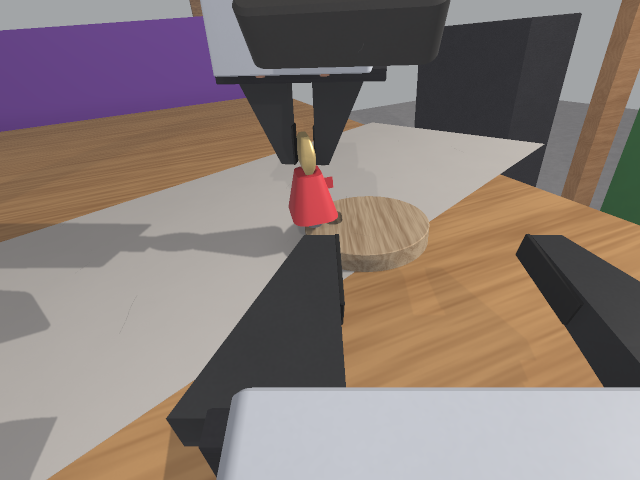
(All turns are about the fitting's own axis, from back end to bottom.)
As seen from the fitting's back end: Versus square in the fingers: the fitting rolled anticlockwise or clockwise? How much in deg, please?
22° anticlockwise
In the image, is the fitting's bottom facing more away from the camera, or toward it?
away
